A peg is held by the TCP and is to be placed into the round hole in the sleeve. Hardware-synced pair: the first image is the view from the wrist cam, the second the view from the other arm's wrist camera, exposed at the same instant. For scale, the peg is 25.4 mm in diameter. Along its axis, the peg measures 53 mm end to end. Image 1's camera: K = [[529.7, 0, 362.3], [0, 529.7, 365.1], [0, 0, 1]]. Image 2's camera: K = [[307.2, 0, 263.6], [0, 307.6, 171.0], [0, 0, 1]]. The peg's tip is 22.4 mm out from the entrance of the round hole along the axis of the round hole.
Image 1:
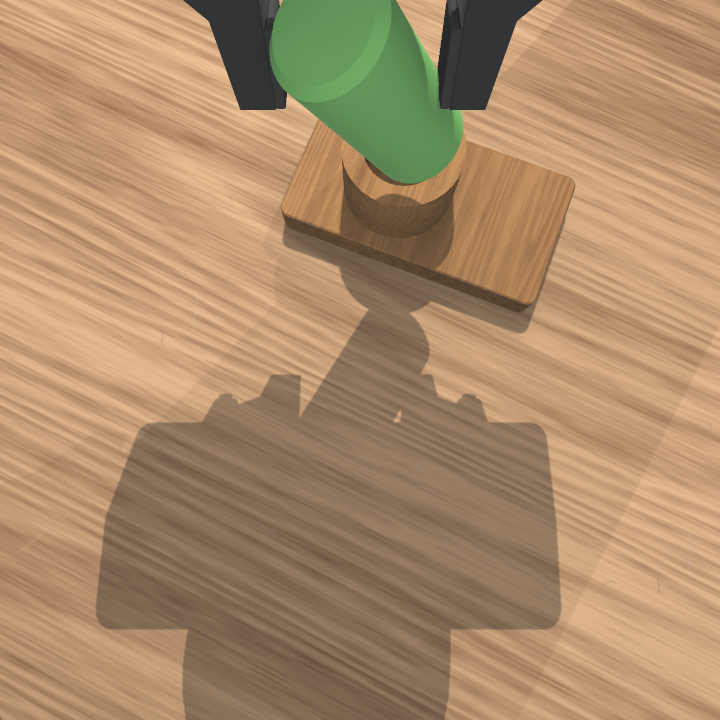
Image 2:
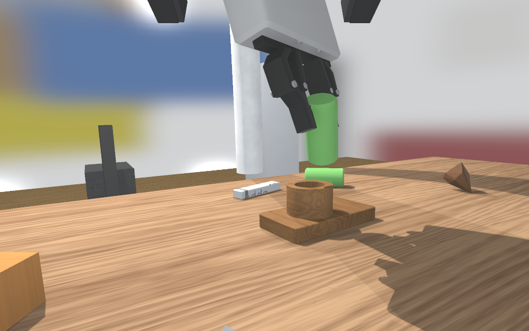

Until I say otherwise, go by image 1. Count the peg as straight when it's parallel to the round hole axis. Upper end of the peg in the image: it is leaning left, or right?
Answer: left
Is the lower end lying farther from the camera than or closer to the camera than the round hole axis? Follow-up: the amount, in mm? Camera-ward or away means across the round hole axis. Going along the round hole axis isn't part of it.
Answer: closer, 10.3 mm
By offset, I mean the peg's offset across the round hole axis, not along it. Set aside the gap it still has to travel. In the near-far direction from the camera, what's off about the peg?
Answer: It's too near the camera.
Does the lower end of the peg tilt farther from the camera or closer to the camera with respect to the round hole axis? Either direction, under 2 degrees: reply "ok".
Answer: farther
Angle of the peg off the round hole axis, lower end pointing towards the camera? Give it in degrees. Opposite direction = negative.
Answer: -13
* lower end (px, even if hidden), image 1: (418, 138)
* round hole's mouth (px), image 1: (403, 147)
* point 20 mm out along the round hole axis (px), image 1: (409, 107)
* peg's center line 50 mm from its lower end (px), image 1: (328, 33)
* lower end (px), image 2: (322, 158)
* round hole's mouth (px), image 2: (309, 184)
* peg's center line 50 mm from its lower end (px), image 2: (320, 102)
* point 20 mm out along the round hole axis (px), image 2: (309, 161)
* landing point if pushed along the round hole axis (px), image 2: (322, 185)
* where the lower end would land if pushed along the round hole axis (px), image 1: (411, 179)
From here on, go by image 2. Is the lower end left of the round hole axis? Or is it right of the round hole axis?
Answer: right
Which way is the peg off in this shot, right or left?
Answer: It's off to the right.
